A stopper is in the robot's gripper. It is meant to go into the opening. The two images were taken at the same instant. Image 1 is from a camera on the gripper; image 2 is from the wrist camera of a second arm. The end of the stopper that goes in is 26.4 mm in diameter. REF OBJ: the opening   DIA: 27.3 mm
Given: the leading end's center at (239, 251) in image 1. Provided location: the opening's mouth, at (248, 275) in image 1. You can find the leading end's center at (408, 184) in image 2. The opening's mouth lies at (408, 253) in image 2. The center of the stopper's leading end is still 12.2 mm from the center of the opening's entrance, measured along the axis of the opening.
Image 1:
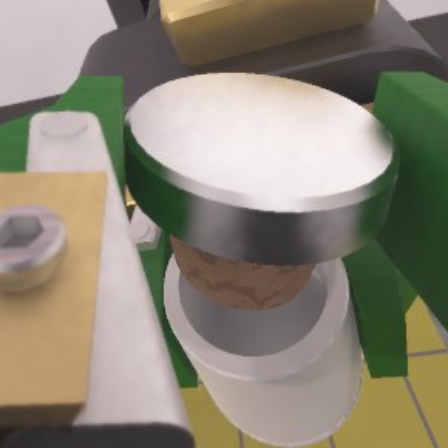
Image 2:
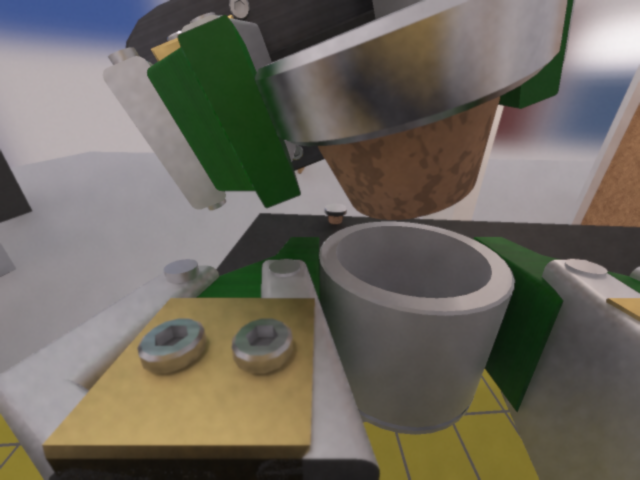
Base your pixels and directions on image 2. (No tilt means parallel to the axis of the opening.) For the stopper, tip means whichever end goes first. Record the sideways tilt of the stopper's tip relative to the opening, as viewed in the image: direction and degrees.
Right, 14°
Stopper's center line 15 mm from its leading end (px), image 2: (394, 96)
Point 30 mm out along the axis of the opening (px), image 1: (204, 160)
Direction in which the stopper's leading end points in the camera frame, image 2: [0.32, 0.77, 0.56]
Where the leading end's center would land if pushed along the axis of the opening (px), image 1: (254, 293)
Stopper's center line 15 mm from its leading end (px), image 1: (247, 175)
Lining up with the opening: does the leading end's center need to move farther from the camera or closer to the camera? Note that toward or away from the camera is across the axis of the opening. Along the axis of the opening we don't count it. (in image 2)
Closer
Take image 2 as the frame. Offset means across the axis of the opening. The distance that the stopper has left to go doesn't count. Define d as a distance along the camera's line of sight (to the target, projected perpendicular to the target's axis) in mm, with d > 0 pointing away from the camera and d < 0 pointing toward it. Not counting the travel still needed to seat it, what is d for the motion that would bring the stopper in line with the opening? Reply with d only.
-3
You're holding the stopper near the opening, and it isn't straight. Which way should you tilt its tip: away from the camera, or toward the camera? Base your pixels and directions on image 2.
toward
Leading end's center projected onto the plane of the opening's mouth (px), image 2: (399, 245)
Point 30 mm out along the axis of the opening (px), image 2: (438, 65)
